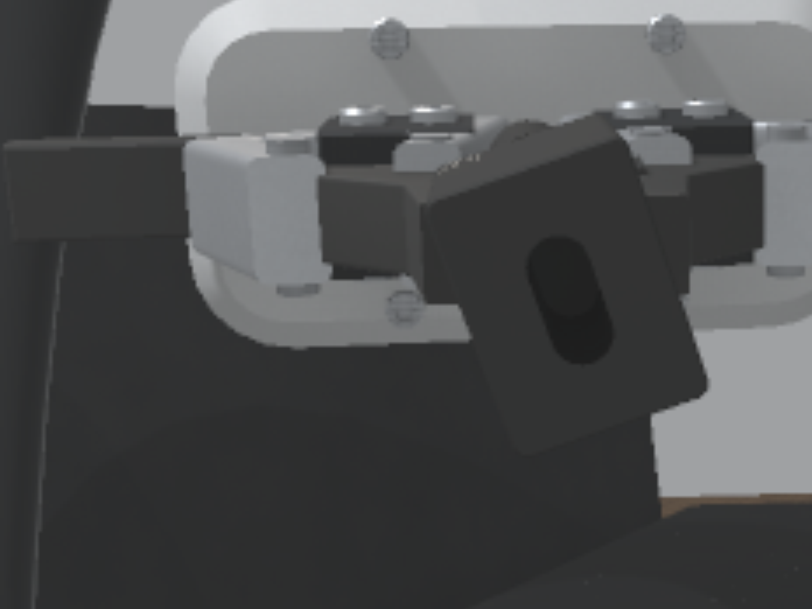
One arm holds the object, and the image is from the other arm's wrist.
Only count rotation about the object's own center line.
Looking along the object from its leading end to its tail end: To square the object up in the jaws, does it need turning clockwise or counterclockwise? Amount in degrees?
18 degrees clockwise
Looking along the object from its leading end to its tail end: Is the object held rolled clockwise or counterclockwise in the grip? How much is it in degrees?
18 degrees counterclockwise
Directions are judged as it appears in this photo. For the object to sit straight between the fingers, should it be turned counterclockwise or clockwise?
Clockwise
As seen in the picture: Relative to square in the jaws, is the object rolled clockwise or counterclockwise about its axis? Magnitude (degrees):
18 degrees counterclockwise
